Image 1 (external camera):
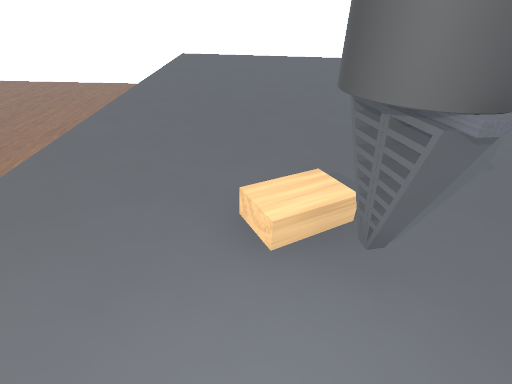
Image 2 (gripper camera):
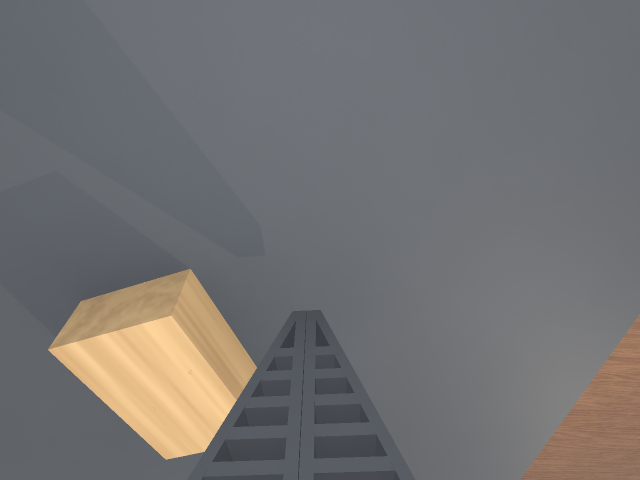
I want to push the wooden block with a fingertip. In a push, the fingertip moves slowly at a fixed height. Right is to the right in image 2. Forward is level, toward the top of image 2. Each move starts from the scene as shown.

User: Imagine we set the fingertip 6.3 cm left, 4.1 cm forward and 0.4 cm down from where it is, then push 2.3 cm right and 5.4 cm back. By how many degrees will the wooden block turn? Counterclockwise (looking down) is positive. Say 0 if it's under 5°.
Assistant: -23

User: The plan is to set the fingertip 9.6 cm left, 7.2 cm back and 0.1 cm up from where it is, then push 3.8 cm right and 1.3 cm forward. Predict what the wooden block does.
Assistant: It slides, and turns counterclockwise by about 20° (seen from above).

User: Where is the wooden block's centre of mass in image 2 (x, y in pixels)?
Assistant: (177, 372)

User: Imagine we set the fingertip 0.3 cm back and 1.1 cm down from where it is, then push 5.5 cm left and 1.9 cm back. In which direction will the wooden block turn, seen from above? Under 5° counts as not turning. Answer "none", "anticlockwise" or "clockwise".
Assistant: anticlockwise

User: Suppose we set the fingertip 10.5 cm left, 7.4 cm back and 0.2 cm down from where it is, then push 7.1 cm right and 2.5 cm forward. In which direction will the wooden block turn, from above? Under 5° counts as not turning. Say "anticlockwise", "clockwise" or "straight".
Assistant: anticlockwise

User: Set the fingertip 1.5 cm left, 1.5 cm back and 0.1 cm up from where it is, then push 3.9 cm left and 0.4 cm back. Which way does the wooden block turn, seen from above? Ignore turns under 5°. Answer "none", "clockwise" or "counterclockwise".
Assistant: counterclockwise

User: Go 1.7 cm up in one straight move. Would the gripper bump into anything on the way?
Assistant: No

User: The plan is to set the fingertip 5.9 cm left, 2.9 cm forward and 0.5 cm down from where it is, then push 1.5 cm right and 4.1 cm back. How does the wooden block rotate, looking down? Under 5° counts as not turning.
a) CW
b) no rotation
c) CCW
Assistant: a

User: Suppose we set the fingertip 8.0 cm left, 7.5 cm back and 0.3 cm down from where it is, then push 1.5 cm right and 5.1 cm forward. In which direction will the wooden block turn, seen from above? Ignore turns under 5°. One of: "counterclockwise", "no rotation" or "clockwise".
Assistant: clockwise

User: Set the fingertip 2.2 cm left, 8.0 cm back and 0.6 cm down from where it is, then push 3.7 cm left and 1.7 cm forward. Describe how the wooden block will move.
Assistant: It slides, and turns clockwise by about 20° (seen from above).

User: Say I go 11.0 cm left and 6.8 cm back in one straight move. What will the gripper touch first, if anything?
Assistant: The wooden block
